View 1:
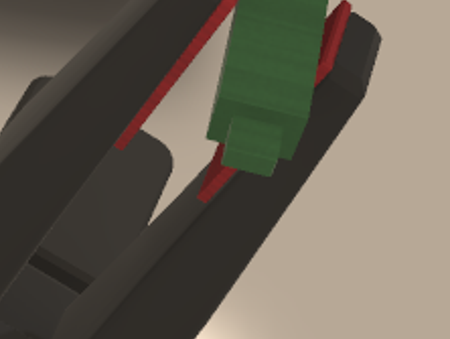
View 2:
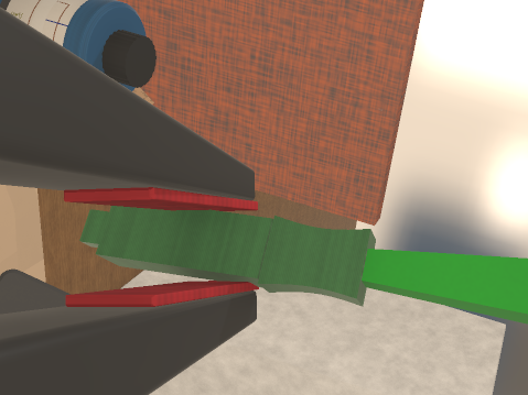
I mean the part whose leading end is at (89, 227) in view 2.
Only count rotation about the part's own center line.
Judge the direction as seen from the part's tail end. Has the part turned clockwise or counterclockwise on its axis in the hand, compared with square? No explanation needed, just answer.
clockwise
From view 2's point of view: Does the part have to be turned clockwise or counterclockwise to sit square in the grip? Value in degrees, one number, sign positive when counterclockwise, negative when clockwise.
+17
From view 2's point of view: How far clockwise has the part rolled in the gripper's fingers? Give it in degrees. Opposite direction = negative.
+17
